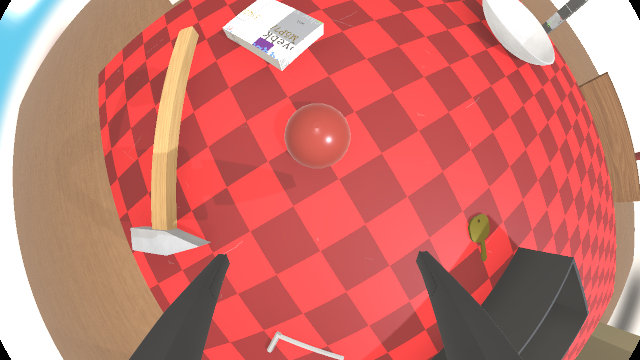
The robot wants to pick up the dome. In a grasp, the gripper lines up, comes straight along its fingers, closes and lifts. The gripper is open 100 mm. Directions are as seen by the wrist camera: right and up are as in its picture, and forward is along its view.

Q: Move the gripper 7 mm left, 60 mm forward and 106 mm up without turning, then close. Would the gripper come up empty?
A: Yes
